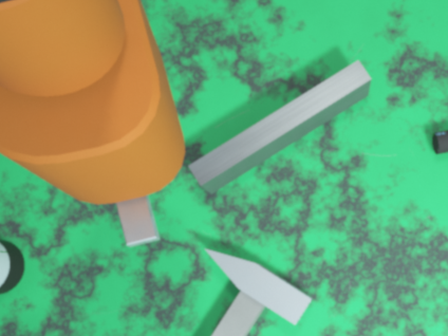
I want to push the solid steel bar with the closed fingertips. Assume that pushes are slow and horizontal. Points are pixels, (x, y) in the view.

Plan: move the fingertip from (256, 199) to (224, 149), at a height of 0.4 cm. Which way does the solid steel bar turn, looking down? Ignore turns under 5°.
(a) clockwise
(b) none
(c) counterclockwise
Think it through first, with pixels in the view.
In the view, it goes mostly up.
The center of mass is at (282, 129). Projected to the push's height, it's at (284, 133).
The push's line passes left of the center of mass.
Pushing up, left of the center of mass, turns it clockwise.
Answer: a
